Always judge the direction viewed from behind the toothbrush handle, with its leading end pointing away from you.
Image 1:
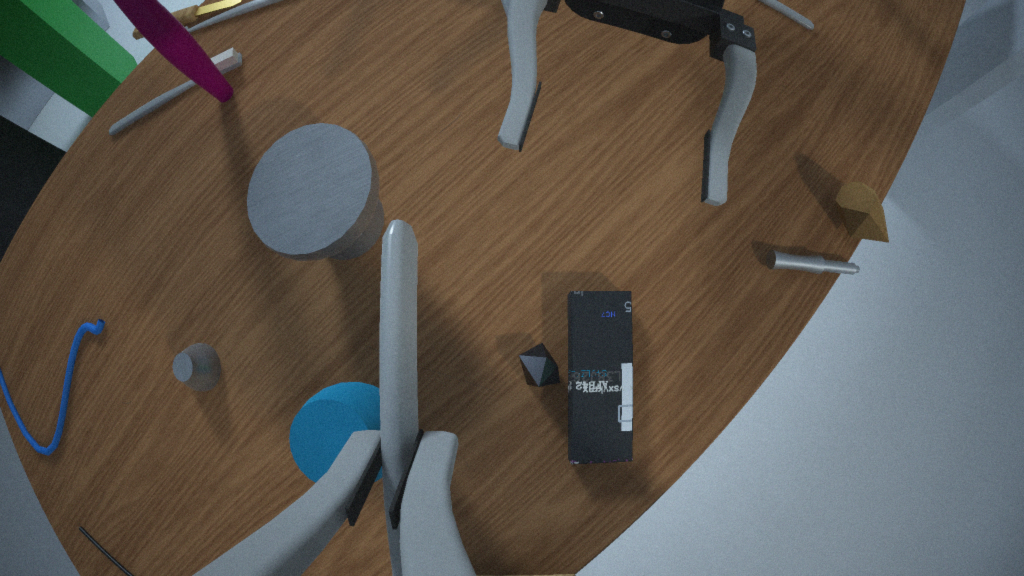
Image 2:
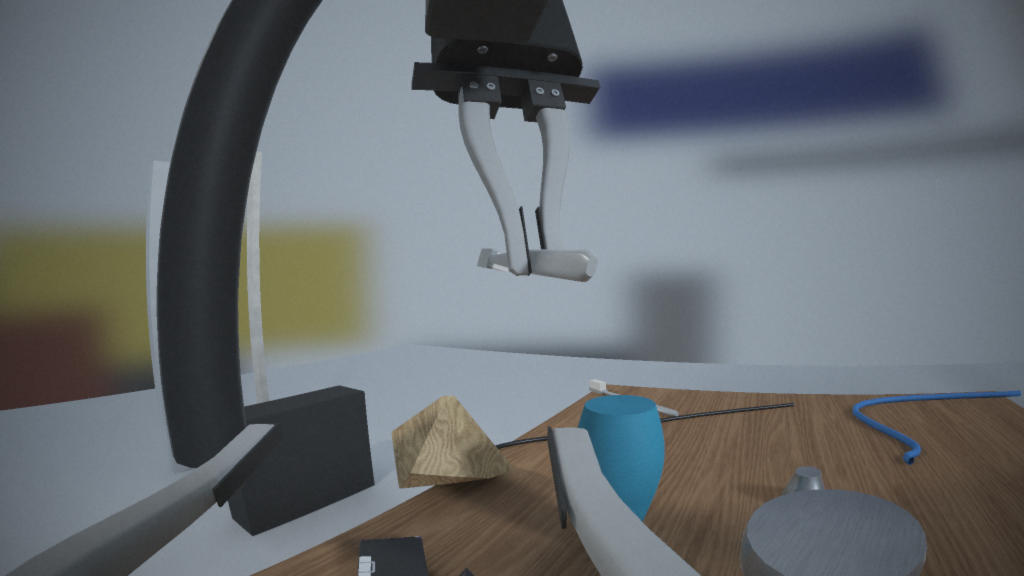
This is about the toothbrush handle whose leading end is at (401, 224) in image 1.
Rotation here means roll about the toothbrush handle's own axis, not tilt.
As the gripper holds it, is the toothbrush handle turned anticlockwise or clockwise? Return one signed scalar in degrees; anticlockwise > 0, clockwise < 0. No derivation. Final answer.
17
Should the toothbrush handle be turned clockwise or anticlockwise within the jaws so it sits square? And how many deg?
17° clockwise
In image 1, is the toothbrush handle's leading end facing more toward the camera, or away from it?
Away
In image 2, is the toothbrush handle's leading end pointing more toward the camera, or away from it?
Toward
